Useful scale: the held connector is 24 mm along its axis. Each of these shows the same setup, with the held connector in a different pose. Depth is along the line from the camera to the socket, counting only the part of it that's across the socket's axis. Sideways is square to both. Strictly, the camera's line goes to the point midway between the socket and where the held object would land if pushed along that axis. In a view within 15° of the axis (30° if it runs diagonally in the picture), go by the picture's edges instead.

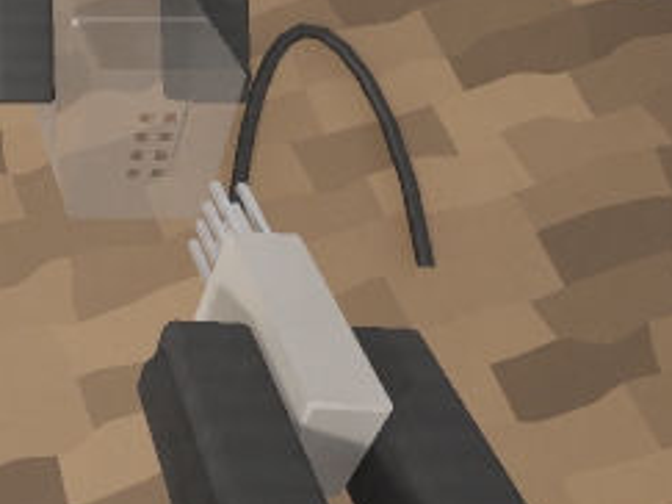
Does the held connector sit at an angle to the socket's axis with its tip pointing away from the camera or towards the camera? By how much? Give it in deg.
Away, 1°
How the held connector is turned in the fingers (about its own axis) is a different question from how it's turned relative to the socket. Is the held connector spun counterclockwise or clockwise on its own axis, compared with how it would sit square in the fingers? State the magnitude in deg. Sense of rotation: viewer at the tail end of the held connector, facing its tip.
Clockwise, 3°
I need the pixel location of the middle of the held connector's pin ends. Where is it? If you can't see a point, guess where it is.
[216, 214]

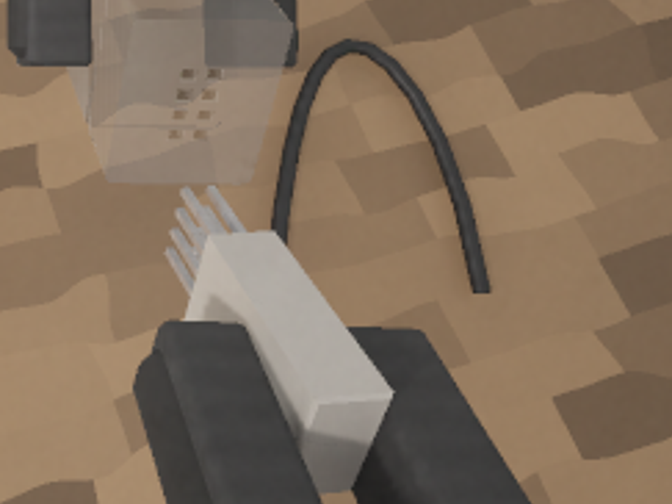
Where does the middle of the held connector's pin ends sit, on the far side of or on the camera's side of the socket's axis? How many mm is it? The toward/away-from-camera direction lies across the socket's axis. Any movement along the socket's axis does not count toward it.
Far side, 5 mm
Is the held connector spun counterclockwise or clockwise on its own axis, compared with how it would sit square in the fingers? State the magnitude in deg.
0°
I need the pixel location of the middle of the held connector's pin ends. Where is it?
[189, 220]

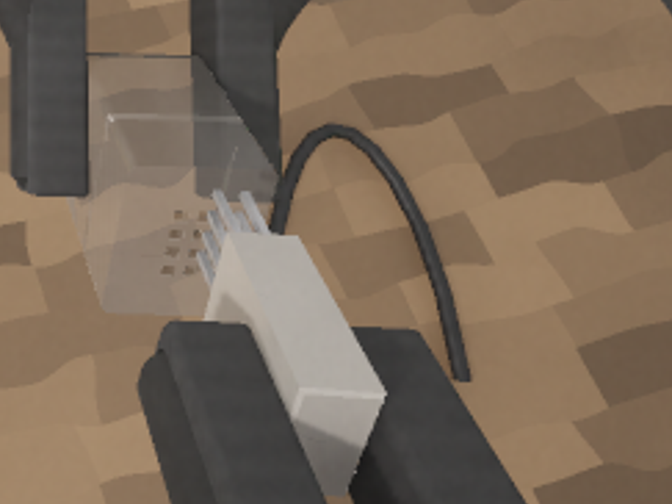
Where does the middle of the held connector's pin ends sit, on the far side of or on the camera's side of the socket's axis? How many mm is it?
Camera's side, 8 mm
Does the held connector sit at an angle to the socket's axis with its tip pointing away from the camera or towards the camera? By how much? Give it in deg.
Away, 1°
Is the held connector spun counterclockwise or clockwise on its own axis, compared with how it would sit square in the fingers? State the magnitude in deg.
0°
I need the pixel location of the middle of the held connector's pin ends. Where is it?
[221, 224]

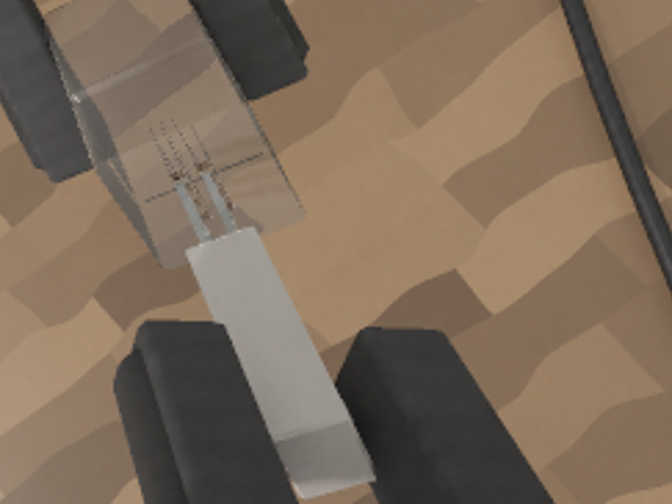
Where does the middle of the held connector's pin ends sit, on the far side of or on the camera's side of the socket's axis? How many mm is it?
Camera's side, 3 mm
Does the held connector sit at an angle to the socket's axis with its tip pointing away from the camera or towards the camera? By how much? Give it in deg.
0°
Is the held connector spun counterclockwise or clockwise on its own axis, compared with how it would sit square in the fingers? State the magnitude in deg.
Counterclockwise, 32°
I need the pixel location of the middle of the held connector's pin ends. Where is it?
[205, 203]

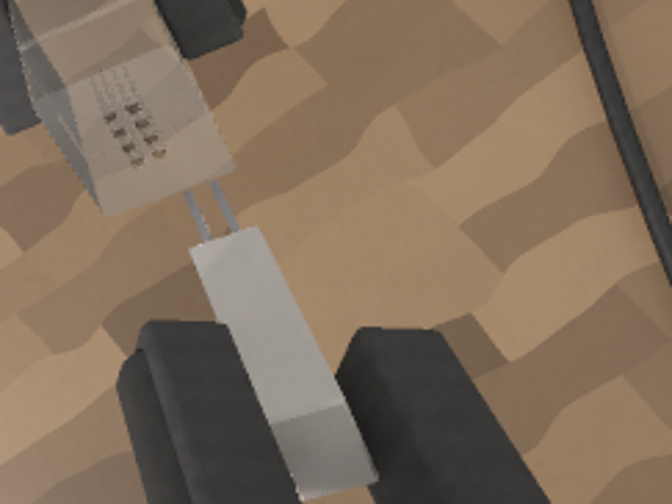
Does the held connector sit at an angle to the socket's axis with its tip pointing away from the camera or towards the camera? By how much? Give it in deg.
Away, 3°
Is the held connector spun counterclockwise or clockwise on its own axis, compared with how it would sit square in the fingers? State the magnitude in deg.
Counterclockwise, 30°
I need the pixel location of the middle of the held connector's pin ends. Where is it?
[213, 214]

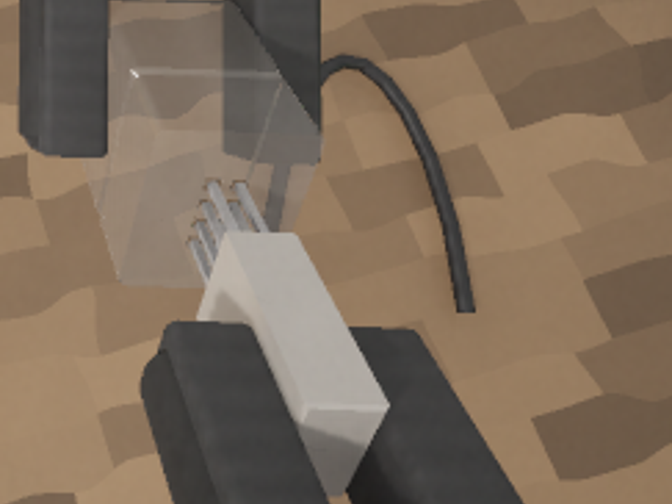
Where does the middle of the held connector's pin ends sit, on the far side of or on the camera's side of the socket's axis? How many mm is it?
0 mm
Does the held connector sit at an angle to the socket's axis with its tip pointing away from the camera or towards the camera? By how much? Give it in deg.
0°
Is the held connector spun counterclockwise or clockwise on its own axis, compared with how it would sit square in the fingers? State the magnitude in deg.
0°
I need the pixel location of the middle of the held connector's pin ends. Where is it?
[215, 214]

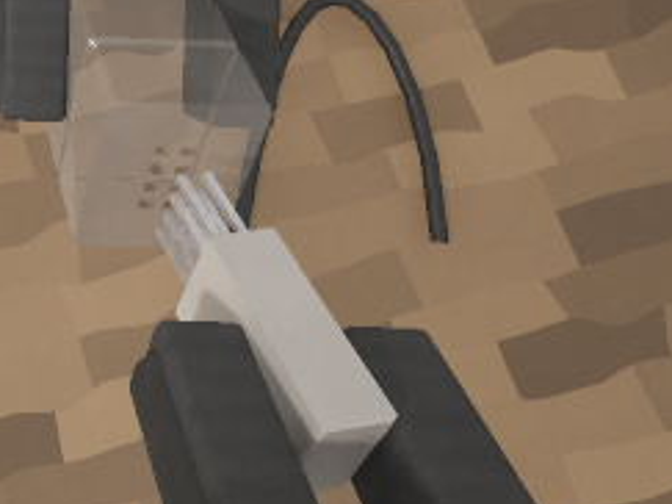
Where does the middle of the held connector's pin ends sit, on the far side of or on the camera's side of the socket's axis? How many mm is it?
Camera's side, 1 mm
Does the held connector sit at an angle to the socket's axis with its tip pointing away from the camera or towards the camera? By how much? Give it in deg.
Towards, 7°
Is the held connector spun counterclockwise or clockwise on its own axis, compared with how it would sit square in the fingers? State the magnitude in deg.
0°
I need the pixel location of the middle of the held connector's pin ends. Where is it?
[182, 203]

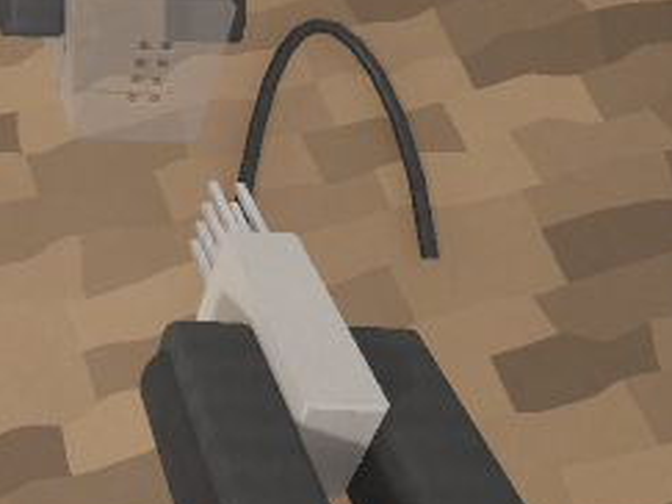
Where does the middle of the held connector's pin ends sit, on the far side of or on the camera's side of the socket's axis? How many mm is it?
0 mm
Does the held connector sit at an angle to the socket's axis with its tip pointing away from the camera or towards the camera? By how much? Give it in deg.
0°
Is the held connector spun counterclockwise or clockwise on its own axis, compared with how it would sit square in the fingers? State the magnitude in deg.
0°
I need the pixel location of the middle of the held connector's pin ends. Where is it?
[215, 214]
